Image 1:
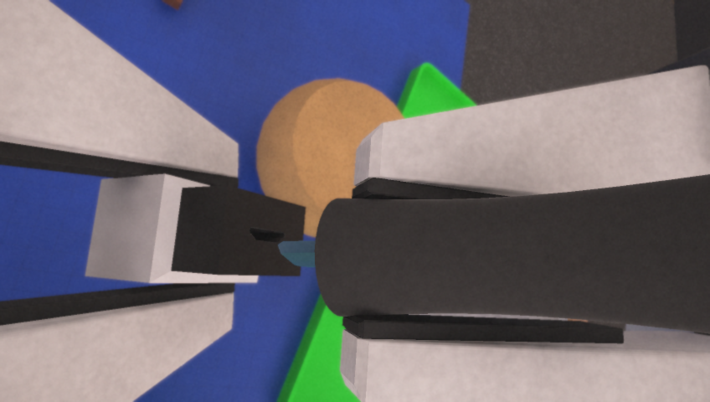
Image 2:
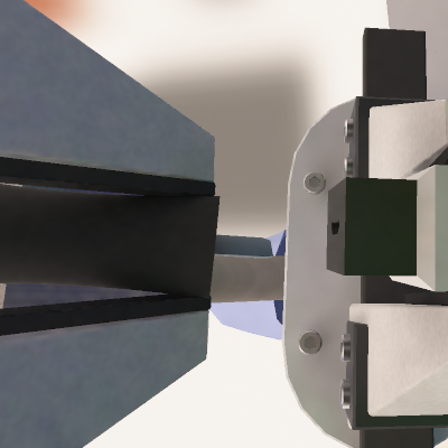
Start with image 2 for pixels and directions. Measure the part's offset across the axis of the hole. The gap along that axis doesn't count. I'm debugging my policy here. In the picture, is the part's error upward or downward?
Downward

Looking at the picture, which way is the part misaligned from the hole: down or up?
Down

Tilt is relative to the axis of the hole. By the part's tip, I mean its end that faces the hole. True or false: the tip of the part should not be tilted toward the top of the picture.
False

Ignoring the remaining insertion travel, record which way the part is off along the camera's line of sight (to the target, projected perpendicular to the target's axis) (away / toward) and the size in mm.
Away, 4.7 mm

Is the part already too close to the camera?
No

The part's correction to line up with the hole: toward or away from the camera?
Toward

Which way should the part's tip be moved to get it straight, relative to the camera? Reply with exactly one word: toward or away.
toward

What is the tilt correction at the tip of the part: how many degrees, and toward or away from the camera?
5° toward the camera

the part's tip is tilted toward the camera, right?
no
